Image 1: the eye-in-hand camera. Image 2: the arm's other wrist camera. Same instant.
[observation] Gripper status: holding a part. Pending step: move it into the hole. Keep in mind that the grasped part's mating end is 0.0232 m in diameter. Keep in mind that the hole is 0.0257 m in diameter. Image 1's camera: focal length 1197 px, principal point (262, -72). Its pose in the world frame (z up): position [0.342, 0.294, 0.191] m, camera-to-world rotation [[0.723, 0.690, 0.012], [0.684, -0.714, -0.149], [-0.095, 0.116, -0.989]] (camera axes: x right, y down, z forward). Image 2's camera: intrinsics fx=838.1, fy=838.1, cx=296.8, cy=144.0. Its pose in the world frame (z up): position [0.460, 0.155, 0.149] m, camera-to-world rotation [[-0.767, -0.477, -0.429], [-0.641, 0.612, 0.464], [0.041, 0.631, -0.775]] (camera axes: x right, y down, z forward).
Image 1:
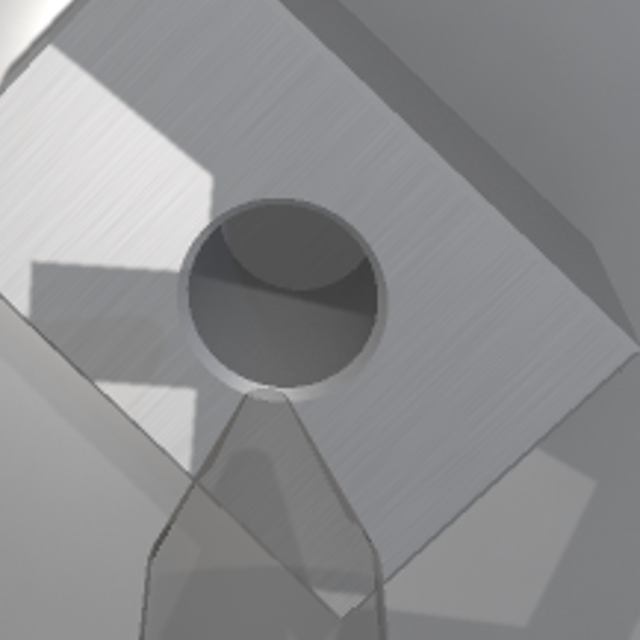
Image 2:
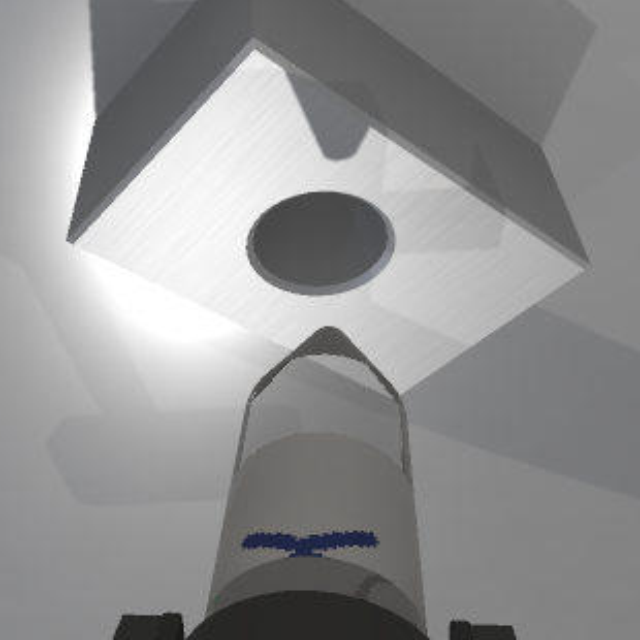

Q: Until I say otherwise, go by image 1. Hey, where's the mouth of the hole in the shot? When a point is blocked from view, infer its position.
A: (281, 300)

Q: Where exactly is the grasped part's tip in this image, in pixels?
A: (265, 406)

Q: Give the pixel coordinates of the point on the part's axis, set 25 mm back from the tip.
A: (263, 616)

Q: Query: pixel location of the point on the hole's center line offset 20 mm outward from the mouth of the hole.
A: (268, 373)

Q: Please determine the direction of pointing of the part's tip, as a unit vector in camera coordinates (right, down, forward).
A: [0.01, -0.44, 0.90]

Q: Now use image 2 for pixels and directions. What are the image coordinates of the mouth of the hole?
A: (321, 246)

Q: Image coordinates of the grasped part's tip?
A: (329, 341)

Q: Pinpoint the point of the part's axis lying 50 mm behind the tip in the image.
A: (316, 597)

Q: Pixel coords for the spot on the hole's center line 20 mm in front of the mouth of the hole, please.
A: (328, 331)

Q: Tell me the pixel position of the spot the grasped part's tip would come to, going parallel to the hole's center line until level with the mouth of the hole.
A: (320, 238)

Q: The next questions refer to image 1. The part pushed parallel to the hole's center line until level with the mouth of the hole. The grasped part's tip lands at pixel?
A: (281, 315)

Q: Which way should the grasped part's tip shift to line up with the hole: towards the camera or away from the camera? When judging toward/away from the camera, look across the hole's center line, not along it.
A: towards

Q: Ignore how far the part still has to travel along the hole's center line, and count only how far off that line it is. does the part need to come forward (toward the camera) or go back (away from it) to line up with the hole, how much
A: forward, 2.0 mm

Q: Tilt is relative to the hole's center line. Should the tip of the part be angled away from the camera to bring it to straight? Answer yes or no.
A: yes

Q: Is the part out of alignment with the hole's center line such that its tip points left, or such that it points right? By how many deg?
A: left, 7.9 degrees
